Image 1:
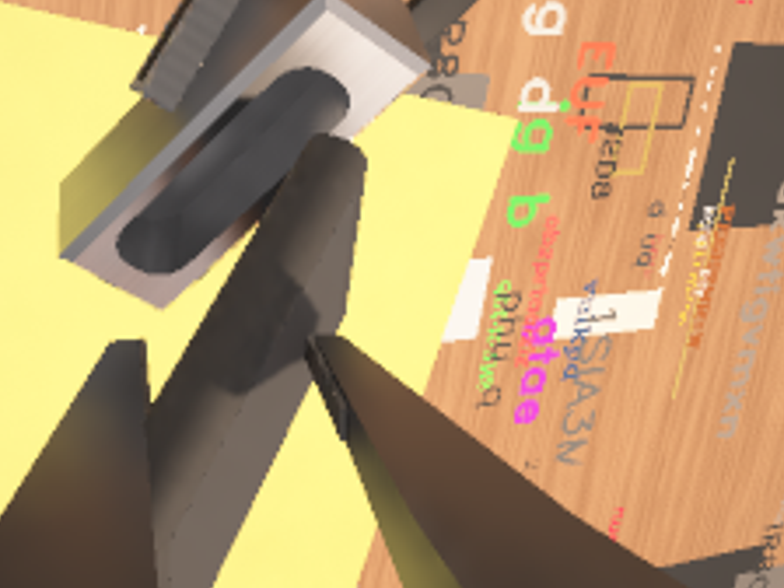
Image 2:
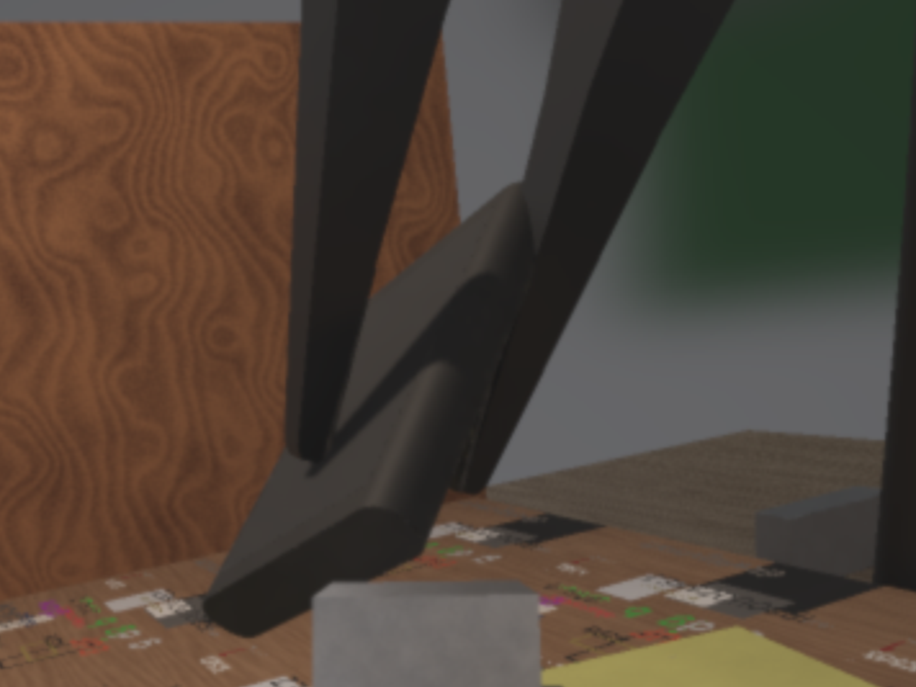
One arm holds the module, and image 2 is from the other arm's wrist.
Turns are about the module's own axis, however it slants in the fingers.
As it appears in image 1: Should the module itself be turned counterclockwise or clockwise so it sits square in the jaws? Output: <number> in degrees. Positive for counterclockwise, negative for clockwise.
-3
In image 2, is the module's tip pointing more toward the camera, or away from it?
toward
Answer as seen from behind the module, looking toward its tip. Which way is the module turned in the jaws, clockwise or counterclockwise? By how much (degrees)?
counterclockwise, 3°
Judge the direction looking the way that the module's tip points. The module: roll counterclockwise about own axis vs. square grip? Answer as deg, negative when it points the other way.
3
